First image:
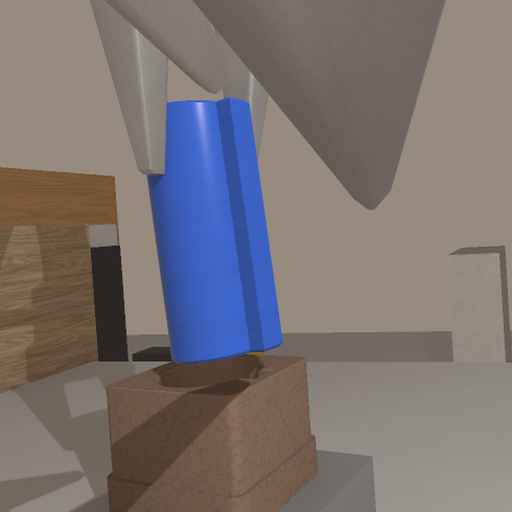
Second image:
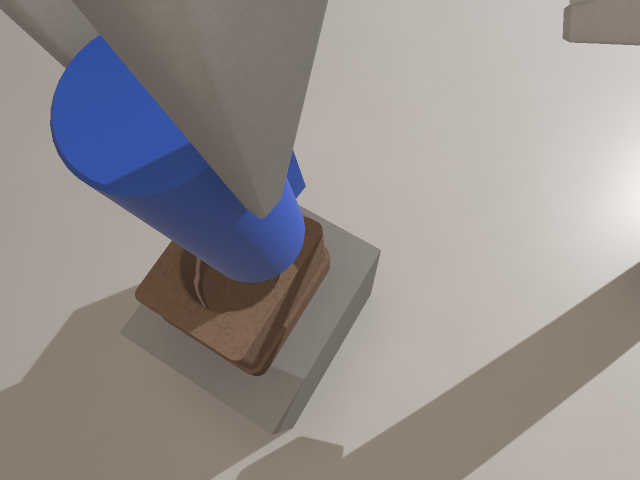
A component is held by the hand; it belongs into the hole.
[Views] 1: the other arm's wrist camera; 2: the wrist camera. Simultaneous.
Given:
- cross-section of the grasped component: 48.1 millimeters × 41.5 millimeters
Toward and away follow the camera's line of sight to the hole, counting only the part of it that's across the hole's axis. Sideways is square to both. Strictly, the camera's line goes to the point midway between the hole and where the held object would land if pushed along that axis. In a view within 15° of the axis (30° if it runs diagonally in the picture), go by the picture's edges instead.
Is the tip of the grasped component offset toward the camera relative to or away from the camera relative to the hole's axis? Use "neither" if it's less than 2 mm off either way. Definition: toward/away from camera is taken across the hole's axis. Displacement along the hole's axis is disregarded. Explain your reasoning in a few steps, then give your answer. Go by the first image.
The first image: bottom at (225, 350), hole at (211, 370)
The second image: bottom at (254, 232), hole at (229, 260)
Let g be the gap along the axis, d the offset away from the first image's camera, and s the offset to the right in the first image
s ≈ 6.2 mm
In the first image it looks 7.3 mm out along the axis: 0.97 g + 0.25 d = 7.3
In the second image it looks 14.5 mm across the axis (right is positive): -0.89 d + 0.45 s = 14.5
Solving: g = 10.9 mm, d = -13.2 mm
Answer: Toward
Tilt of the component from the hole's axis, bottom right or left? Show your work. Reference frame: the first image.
Bottom at (225, 350)
50 mm back along its center line: (209, 235)
If it were straight, that would be at (217, 234)
The difference has a component of 8.1 px left
At about 2.53 px/mm, that's 8.1 / 2.53 = 3.2 mm
Its top leans asin(3.2 / 50) = 4° that way, so its bottom points right
Answer: Right
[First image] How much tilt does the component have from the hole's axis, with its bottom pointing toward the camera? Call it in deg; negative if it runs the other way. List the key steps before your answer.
If it were straight, the component would be seen about 77° from end-on
It's seen about 81° from end-on
Its top leans 81 - 77 = 4° away from the camera, so its bottom points toward the camera
Answer: +4
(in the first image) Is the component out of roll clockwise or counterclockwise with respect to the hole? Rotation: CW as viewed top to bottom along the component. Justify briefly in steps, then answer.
Across its bottom, its midline runs from (187, 364) to (258, 339)
Matched to the hole, that would run from (191, 363) to (254, 339)
So it's rolled about 7° clockwise
Answer: Clockwise
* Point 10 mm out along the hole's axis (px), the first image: (210, 348)
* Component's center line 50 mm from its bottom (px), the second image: (217, 188)
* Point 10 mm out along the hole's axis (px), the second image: (224, 253)
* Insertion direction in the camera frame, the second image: [0.04, 0.33, 0.94]
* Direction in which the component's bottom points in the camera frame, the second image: [0.10, 0.25, 0.96]
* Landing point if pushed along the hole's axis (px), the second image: (258, 241)
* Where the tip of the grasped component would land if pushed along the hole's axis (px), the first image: (227, 376)
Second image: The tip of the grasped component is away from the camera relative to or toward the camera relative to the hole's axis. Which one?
Away
